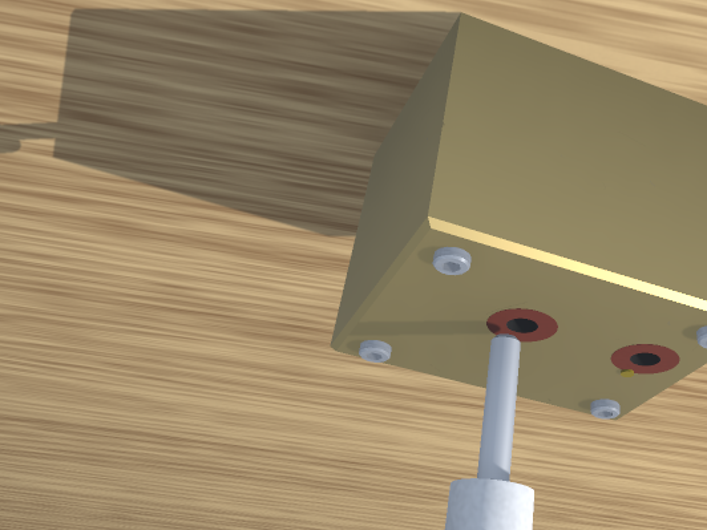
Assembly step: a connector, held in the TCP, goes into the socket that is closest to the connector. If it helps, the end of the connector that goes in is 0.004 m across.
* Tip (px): [506, 337]
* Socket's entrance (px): [522, 325]
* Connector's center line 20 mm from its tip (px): [490, 507]
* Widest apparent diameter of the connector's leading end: 20 px
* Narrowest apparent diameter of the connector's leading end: 7 px
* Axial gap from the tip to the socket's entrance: 1 mm
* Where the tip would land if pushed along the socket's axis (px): [507, 327]
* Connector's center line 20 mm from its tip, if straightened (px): [494, 502]

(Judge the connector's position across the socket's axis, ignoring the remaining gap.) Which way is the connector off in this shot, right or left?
It's off to the left.

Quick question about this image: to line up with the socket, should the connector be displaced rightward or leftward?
It should be displaced rightward.

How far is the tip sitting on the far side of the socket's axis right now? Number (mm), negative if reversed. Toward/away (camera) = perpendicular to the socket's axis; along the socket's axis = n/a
1

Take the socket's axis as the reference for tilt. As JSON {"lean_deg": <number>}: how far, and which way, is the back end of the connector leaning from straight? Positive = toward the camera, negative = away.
{"lean_deg": -6.2}

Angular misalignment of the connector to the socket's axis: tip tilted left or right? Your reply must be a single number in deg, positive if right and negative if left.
1.2
